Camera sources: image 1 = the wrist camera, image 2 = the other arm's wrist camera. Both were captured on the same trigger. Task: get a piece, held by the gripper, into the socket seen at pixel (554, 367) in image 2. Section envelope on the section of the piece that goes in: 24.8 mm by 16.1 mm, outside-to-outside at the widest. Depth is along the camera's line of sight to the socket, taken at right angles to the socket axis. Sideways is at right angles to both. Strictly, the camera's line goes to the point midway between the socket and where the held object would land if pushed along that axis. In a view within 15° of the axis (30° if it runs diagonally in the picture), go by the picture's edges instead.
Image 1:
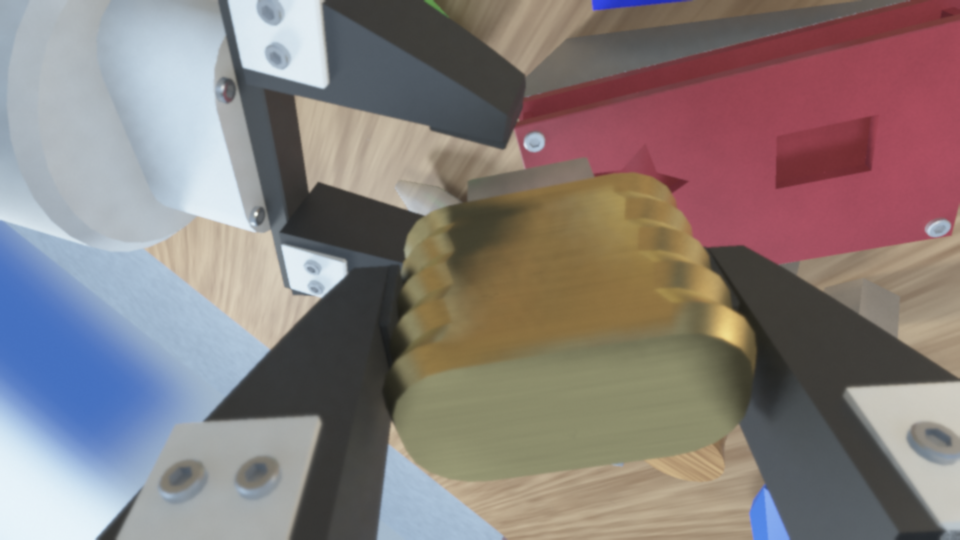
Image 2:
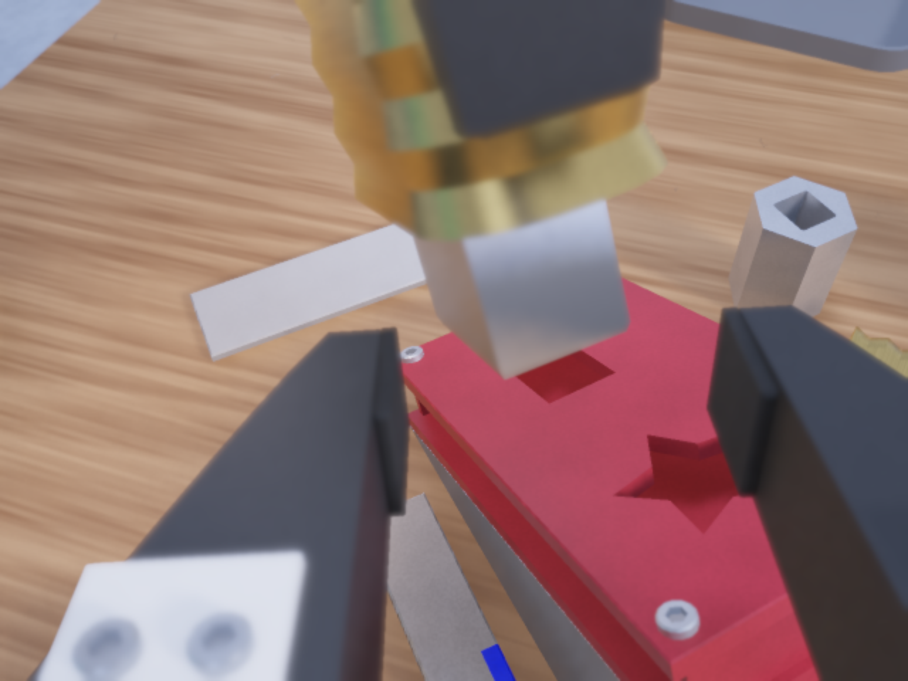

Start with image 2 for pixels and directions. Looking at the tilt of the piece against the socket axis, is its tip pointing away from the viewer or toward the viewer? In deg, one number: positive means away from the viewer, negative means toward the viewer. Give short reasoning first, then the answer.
If it were straight, the piece would be seen about 63° from end-on
It's seen about 69° from end-on
Its back end leans 69 - 63 = 6° away from the viewer, so its tip points toward the viewer
Answer: -6
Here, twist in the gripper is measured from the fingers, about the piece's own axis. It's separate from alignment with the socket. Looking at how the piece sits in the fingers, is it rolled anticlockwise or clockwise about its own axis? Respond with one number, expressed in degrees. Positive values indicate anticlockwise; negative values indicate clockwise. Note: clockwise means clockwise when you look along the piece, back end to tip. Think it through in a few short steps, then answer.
Across its tip, its midline runs from x=470, y=348 to x=581, y=306
Square in the fingers, that would run from x=468, y=346 to x=584, y=308
So it's rolled about 8° anticlockwise
Answer: 8
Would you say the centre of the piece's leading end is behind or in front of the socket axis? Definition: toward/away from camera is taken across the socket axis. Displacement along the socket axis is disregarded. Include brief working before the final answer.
Image 2: tip at x=526, y=327, socket at x=554, y=367
Image 1: tip at x=531, y=200, socket at x=824, y=153
Let g be the gap along the axis, d the offset away from image 2's camera, and s the offset to the right in image 2
s ≈ -3.0 mm
In image 2 it looks 5.6 mm out along the axis: 0.87 g + 0.5 d = 5.6
In image 1 it looks -45.9 mm across the axis (right is positive): 0.54 d - 0.84 s = -45.9
Solving: g = 58.0 mm, d = -89.7 mm
Answer: in front
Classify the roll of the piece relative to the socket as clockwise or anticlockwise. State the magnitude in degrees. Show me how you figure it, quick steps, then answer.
Across its tip, its midline runs from x=470, y=348 to x=581, y=306
Matched to the socket, that would run from x=472, y=350 to x=579, y=305
So it's rolled about 4° clockwise
Answer: clockwise, 4°
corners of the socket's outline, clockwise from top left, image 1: x=776, y=136, x=879, y=114, x=871, y=170, x=775, y=189
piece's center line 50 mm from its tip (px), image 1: x=563, y=373
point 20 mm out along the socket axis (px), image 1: x=854, y=186
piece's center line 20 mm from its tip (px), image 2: x=486, y=171
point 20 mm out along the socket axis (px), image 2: x=538, y=296
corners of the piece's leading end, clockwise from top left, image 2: x=442, y=323, x=544, y=285, x=626, y=331, x=504, y=379
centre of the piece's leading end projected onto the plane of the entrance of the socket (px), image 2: x=602, y=652
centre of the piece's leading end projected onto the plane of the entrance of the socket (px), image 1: x=532, y=100
